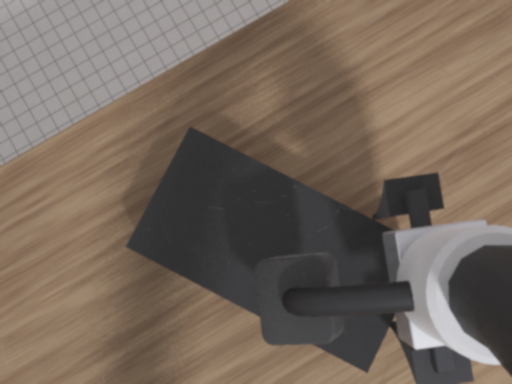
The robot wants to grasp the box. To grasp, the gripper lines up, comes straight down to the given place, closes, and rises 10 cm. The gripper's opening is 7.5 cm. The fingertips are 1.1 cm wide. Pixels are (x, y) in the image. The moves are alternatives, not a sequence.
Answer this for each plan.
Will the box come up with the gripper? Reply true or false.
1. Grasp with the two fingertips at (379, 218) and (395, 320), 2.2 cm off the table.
false
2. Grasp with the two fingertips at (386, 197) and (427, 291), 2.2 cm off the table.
false
